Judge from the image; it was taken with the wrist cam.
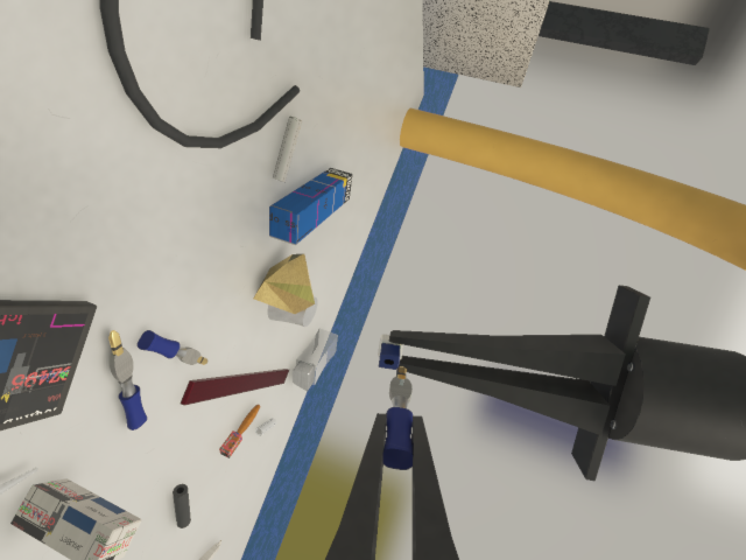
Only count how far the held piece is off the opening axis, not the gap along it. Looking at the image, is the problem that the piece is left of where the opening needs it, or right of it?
It's right of it.
